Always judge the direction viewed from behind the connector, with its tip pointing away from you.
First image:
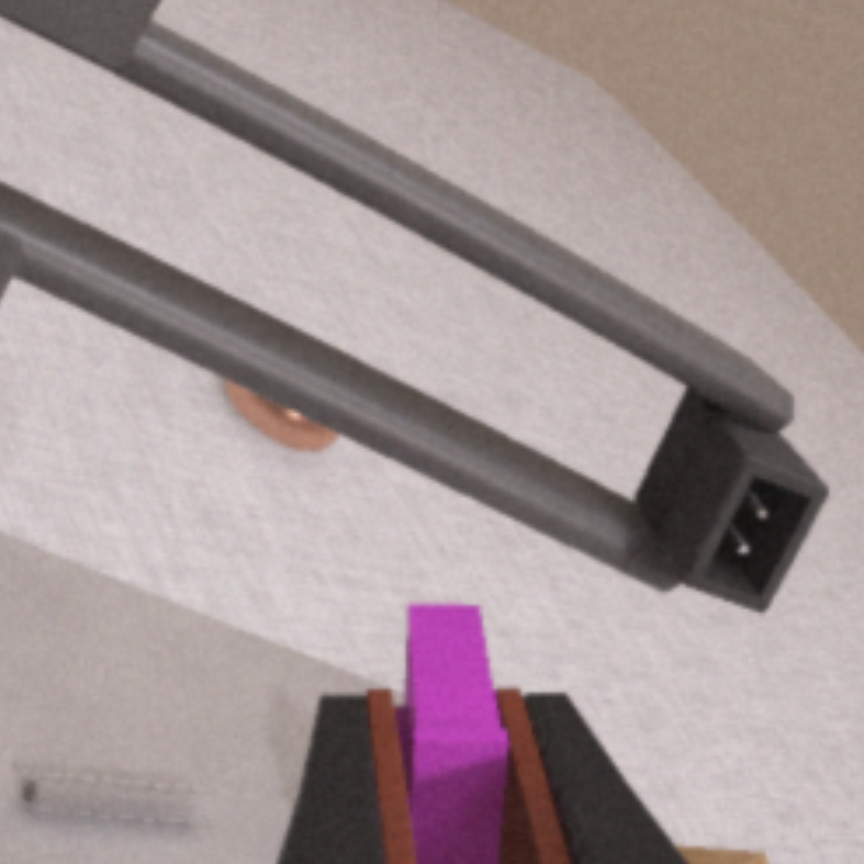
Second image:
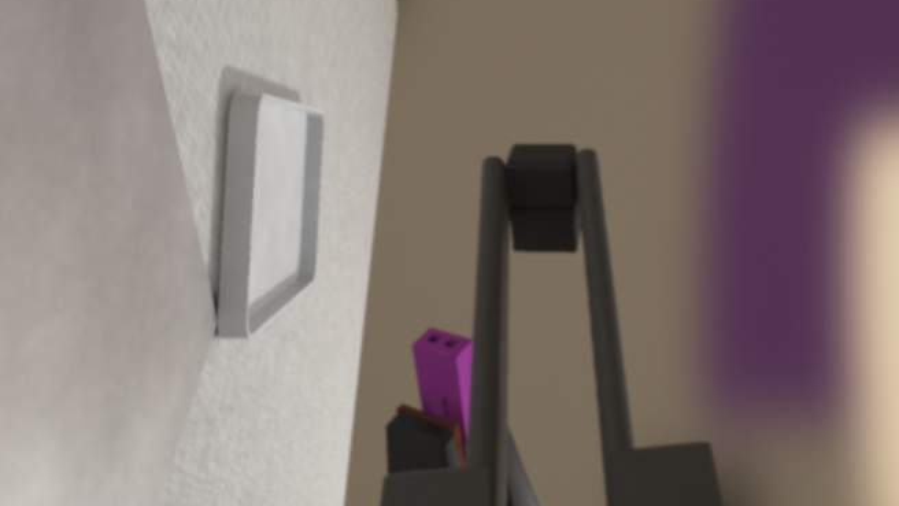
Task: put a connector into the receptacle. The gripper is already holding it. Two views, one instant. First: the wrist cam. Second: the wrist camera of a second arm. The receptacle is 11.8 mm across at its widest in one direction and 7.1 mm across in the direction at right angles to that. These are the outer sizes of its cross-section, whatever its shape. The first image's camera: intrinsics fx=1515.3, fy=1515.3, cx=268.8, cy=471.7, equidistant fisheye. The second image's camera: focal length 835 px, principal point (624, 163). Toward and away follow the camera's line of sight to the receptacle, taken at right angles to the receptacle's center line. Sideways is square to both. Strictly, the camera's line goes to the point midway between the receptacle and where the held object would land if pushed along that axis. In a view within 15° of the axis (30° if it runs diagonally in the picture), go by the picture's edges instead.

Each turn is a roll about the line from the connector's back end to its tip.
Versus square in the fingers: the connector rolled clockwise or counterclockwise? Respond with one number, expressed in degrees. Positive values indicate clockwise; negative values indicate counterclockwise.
0

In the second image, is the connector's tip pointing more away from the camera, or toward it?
Toward

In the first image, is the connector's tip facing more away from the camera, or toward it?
Away
